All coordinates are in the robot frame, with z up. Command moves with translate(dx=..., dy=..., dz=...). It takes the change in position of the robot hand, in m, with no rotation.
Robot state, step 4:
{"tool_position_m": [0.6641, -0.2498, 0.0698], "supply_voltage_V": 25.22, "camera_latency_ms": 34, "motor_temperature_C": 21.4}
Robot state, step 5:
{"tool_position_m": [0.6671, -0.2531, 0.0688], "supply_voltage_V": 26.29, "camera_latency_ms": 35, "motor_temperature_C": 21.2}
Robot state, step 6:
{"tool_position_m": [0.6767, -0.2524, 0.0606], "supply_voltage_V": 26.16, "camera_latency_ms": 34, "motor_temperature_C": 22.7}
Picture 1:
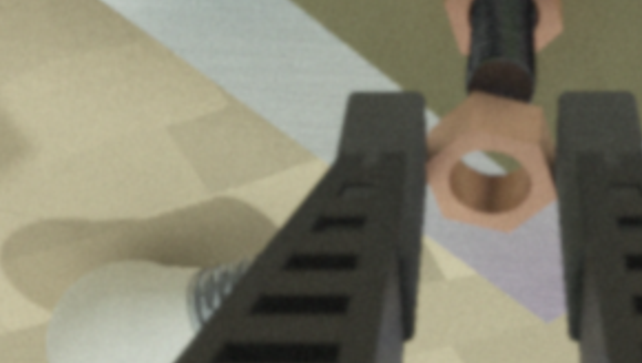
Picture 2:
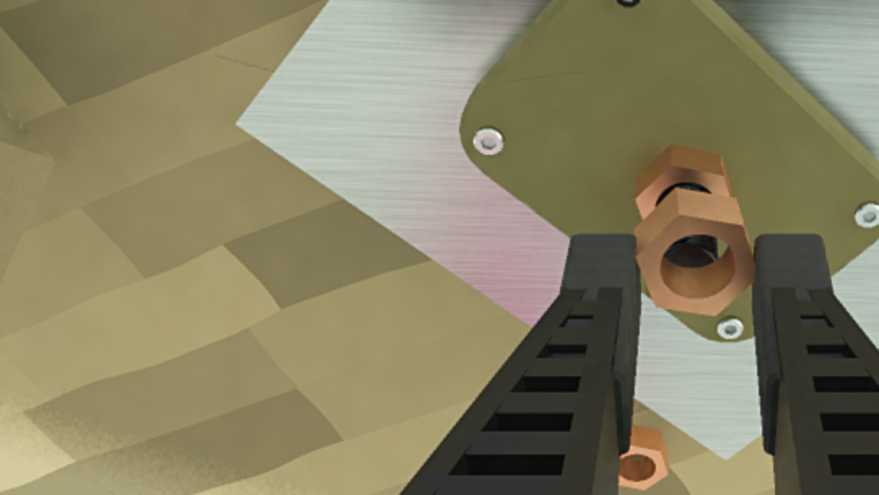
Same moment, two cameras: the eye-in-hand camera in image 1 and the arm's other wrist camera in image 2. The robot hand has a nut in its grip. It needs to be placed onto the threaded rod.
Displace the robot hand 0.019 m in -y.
translate(dx=0.0000, dy=-0.0190, dz=0.0000)
